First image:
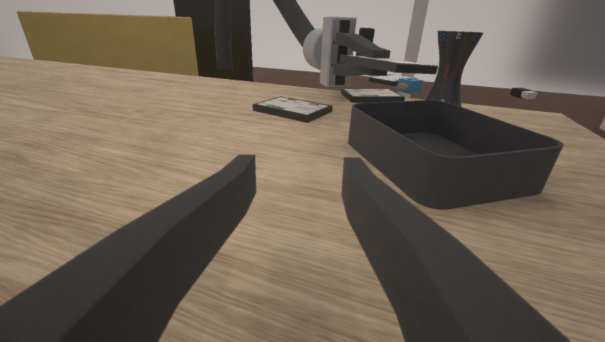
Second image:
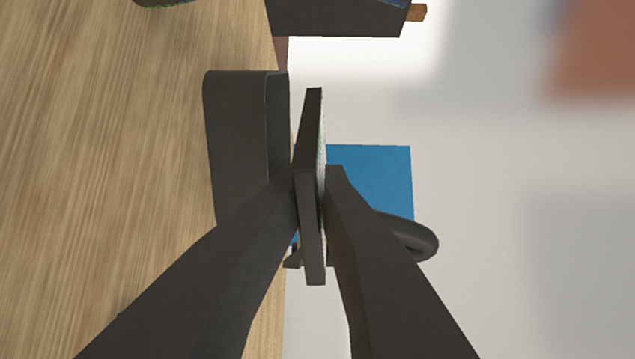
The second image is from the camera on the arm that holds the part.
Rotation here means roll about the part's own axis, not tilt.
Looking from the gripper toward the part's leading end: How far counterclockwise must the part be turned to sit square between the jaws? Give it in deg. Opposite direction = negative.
-4.4

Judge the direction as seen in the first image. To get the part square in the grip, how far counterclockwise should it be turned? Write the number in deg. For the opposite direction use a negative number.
+4.4

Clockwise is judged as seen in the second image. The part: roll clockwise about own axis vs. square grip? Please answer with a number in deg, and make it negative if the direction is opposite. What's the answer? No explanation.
-4.4
